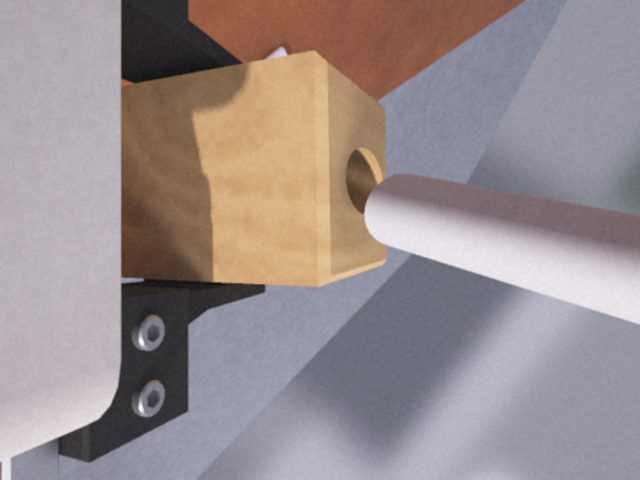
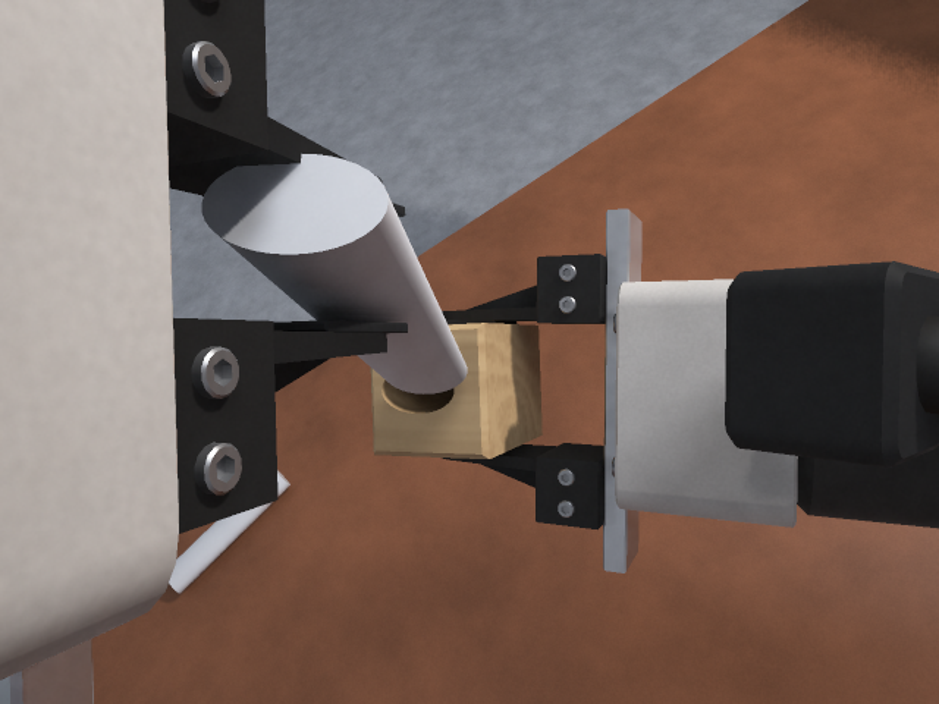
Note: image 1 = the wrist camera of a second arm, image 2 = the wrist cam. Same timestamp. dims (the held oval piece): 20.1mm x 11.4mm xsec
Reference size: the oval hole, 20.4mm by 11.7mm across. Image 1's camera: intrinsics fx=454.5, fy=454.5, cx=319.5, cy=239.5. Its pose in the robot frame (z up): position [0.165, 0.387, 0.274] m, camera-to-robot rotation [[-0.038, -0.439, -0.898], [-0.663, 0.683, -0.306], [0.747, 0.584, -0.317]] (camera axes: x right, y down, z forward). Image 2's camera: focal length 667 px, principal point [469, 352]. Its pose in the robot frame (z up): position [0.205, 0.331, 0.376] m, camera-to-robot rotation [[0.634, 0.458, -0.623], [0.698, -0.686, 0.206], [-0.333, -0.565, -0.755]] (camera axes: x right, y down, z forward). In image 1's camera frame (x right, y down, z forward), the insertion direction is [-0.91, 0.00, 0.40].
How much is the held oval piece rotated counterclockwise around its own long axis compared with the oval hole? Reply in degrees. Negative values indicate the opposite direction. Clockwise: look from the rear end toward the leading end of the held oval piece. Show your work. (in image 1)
Across its leading end, its midline runs from [395, 245] to [412, 174]
Matched to the oval hole, that would run from [396, 245] to [411, 174]
So it's rolled about 1° clockwise
Final answer: -1

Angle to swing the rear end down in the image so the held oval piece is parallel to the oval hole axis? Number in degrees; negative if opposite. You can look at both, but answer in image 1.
-13

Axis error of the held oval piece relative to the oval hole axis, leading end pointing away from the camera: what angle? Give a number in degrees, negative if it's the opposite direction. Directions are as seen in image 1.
19

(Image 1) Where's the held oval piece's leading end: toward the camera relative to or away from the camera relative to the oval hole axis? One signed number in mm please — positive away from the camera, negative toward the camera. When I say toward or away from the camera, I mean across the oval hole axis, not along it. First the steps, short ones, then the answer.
Image 1: leading end at [403, 210], oval hole at [366, 181]
Image 2: leading end at [424, 370], oval hole at [417, 390]
Let g be the gap along the axis, d the offset away from image 1's camera, and s the offset downward in image 1
s ≈ 5.0 mm
In image 1 it looks 5.6 mm out along the axis: 0.95 g + 0.31 d - 0.01 s = 5.6
In image 2 it looks -2.5 mm out along the axis: 0.48 g + 0.88 d - 0.07 s = -2.5
Solving: g = 8.2 mm, d = -6.9 mm
Final answer: -6.9

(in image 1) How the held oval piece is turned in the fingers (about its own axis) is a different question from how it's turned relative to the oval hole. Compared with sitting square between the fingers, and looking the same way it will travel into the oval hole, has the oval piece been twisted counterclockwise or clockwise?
clockwise

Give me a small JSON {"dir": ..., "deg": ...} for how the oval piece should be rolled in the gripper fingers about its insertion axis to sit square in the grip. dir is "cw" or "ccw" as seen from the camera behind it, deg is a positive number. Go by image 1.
{"dir": "ccw", "deg": 2}
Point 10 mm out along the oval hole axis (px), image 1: [423, 178]
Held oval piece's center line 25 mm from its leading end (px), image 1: [579, 253]
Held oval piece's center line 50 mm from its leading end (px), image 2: [376, 308]
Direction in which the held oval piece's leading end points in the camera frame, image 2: [0.09, 0.22, 0.97]
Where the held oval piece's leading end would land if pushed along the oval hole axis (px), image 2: [439, 368]
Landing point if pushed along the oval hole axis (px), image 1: [354, 211]

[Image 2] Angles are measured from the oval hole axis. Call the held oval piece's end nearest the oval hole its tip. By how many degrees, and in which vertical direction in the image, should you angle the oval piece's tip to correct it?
12° up

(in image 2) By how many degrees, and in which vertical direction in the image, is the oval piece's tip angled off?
12° down
